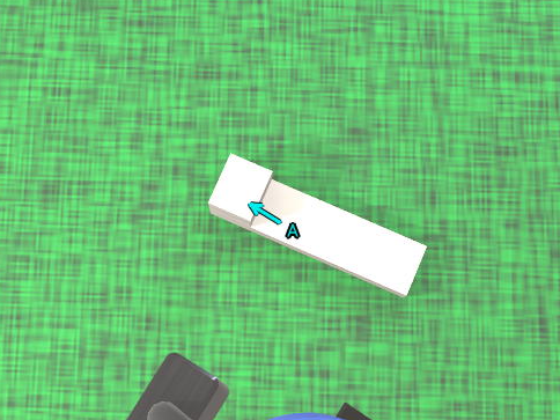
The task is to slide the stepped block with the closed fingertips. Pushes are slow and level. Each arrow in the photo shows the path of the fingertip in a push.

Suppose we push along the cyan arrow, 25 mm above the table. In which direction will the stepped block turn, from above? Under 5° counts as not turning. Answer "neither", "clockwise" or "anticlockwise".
neither
